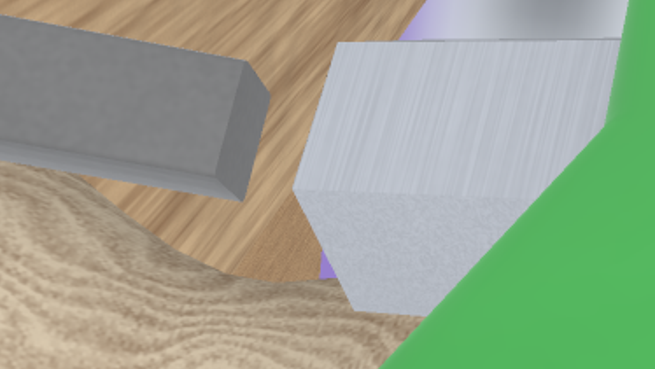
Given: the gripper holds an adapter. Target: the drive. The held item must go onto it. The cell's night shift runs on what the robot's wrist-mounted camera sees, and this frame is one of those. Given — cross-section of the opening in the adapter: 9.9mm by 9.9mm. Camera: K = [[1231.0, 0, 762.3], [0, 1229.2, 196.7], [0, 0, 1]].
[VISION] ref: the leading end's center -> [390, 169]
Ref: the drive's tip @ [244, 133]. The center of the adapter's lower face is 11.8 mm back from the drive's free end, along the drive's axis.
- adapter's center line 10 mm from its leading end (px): [500, 173]
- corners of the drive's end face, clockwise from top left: [245, 57], [271, 95], [243, 203], [213, 176]
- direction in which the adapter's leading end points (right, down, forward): [-0.94, -0.04, 0.33]
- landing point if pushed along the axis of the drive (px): [237, 142]

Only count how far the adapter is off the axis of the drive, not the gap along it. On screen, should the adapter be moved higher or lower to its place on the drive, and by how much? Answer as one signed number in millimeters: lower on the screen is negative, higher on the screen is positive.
+0.8 mm

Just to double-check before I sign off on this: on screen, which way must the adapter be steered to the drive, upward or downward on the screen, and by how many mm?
Upward, 0.8 mm

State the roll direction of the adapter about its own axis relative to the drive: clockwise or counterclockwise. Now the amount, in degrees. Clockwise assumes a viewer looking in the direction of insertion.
clockwise, 6°

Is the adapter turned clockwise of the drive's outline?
Yes.

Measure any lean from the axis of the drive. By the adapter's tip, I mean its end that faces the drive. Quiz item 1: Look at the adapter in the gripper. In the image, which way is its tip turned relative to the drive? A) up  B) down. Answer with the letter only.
B

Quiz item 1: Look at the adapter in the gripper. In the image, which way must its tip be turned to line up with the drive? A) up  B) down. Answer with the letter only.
A

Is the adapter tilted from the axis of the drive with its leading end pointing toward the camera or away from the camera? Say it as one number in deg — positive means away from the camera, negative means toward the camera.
27

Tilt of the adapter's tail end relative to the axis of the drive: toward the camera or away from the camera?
toward

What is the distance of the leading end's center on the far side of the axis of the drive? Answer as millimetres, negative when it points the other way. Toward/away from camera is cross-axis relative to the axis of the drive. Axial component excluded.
-1.3

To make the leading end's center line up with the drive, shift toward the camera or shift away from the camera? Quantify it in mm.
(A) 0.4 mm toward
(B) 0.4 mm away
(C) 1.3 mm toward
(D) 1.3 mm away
D
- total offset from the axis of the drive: 1.5 mm
